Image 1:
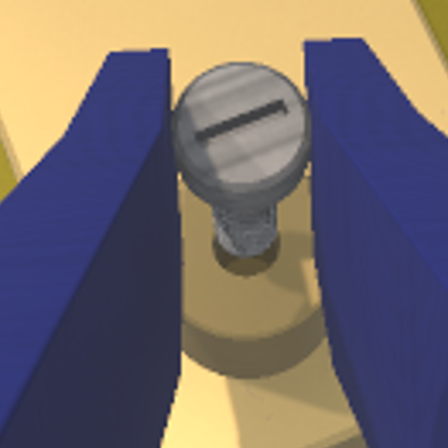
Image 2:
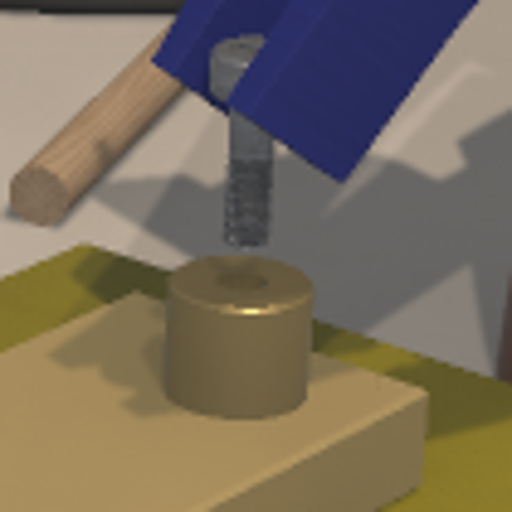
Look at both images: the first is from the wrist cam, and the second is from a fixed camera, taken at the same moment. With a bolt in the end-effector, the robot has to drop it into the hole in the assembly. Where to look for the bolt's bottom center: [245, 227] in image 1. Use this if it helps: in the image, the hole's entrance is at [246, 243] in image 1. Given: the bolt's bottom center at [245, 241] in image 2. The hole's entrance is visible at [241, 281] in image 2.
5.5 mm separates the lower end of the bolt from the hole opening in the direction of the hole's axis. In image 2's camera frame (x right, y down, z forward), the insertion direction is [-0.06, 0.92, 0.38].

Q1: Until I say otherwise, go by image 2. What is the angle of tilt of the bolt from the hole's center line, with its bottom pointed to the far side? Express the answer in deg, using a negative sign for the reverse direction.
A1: 0
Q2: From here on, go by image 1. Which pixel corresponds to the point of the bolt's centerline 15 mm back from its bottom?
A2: [243, 170]
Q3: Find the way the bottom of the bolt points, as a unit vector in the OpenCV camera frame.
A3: [-0.03, 0.38, 0.92]
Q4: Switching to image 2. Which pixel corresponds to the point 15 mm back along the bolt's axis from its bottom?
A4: [252, 131]
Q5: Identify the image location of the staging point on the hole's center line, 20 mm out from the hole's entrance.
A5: [250, 135]
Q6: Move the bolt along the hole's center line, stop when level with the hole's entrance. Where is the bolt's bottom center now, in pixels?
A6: [243, 281]
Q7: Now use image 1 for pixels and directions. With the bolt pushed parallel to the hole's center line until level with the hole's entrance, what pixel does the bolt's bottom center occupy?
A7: [246, 246]
